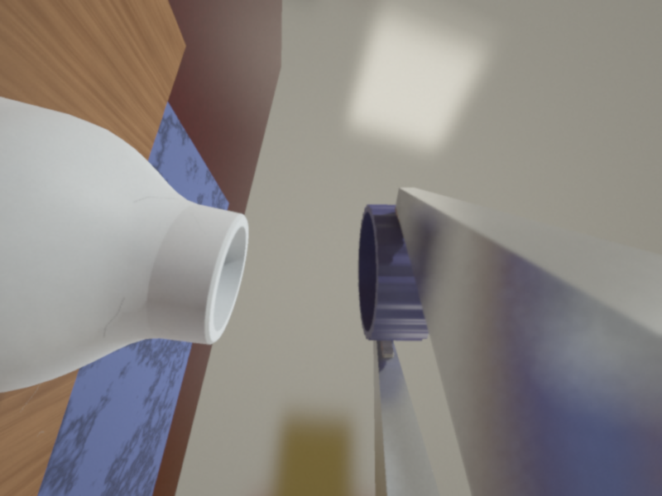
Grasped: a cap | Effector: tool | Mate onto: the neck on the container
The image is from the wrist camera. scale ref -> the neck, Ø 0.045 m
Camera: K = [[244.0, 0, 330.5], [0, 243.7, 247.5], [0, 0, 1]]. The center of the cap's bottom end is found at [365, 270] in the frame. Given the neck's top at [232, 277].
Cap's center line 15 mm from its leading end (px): [402, 270]
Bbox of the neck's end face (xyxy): [209, 217, 248, 341]
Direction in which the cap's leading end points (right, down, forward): [-1.00, -0.01, 0.00]
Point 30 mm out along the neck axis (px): [315, 291]
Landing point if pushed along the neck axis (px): [240, 246]

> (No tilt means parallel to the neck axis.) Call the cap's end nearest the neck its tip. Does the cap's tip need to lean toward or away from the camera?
It needs to lean toward the camera.

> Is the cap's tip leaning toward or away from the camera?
It's leaning away from the camera.

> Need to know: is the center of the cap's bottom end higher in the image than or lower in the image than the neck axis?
Higher

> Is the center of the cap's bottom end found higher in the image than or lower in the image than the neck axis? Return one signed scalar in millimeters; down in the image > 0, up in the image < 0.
-11
